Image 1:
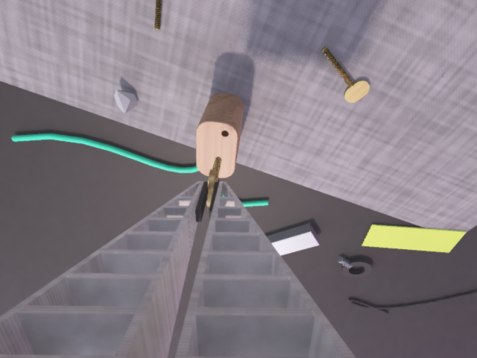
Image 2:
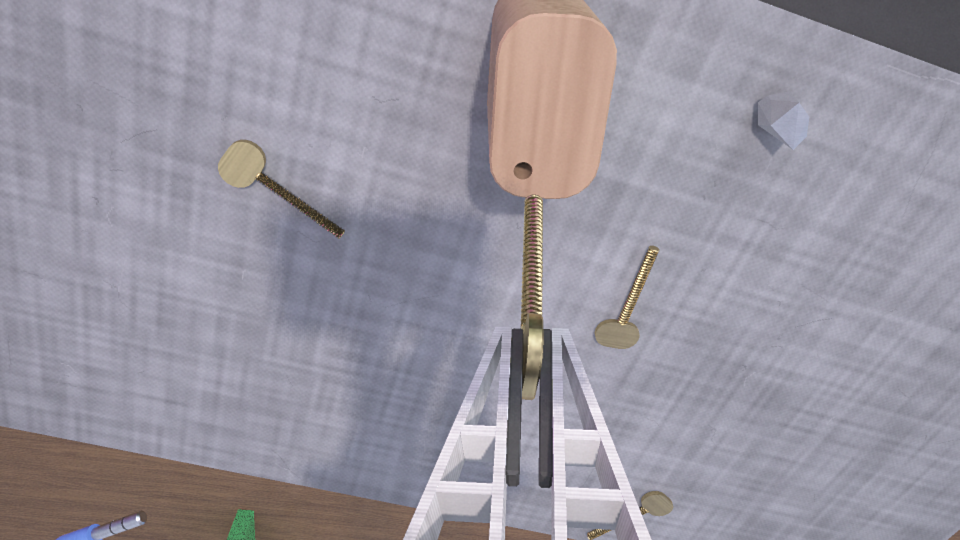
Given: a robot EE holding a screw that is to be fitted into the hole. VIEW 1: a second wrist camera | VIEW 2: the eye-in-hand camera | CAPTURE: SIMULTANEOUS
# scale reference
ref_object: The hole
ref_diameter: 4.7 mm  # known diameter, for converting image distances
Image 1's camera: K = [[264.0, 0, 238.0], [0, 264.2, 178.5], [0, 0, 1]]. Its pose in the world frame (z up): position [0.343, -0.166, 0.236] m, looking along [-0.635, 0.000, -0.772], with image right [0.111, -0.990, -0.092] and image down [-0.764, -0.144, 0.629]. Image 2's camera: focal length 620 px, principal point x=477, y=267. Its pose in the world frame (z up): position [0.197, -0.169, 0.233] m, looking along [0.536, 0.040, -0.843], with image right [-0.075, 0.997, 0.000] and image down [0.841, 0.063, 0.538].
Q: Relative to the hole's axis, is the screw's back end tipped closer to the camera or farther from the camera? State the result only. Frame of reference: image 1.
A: Closer
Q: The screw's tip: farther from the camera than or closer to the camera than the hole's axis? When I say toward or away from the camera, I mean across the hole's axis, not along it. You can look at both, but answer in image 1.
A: Farther
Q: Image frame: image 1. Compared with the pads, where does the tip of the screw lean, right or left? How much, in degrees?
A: 0°
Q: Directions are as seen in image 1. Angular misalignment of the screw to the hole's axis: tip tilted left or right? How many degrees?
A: 0°
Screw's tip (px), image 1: x=218, y=159
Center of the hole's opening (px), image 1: x=225, y=133
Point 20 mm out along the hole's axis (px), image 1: x=220, y=151
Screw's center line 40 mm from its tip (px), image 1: x=211, y=189
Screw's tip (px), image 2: x=533, y=200
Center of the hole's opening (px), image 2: x=523, y=170
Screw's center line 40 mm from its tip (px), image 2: x=530, y=362
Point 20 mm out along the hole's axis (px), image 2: x=528, y=207
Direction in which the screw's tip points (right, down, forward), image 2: [0.07, -0.76, 0.65]
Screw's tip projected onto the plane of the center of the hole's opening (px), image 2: x=526, y=157
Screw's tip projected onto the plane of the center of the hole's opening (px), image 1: x=223, y=138
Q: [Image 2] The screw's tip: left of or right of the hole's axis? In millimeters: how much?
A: Right, 1 mm
